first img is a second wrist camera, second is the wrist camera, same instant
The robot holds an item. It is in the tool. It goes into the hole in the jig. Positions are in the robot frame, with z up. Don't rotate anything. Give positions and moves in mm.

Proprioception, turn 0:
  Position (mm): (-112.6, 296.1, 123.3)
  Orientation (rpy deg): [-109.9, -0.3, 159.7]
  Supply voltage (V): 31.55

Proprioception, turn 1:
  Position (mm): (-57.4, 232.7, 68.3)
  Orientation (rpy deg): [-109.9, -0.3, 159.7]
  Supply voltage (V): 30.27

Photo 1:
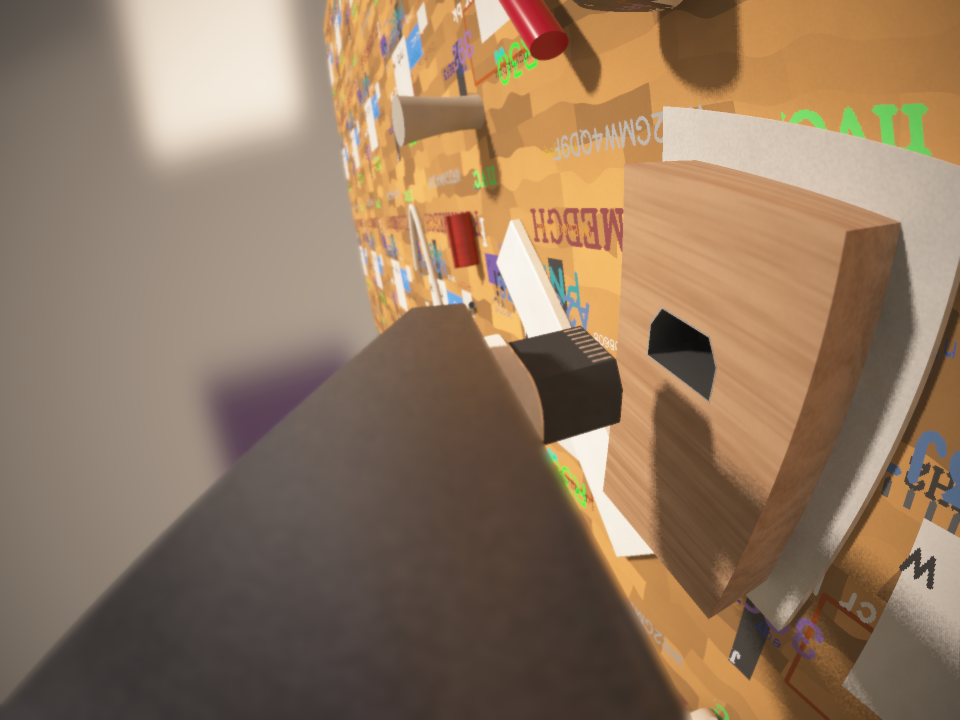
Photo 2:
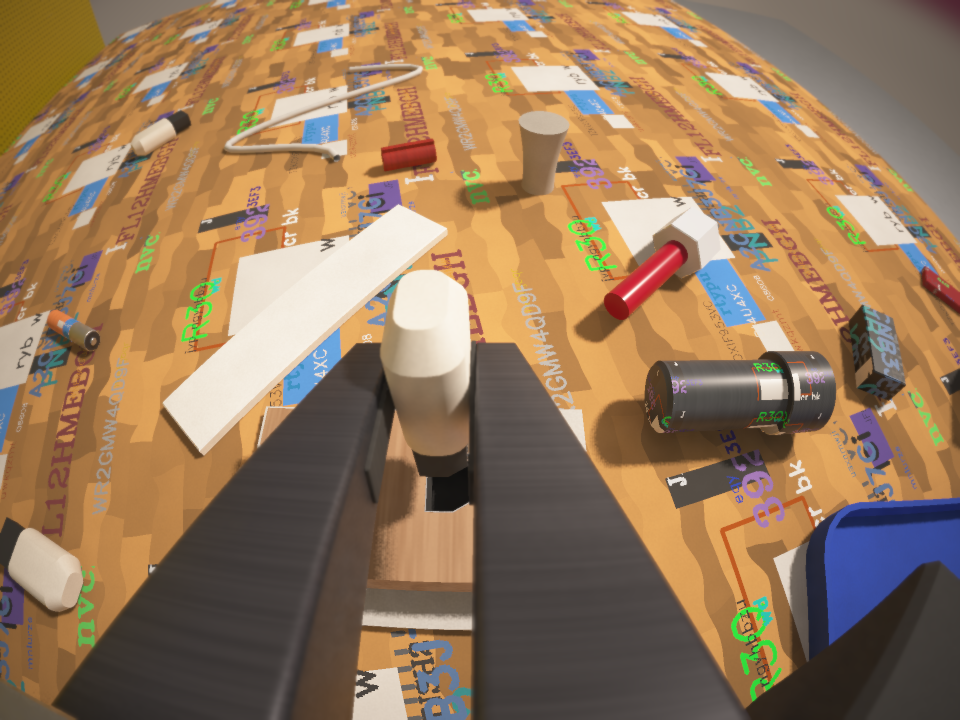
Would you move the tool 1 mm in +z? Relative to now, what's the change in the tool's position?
(0.0, 0.0, 1.0)
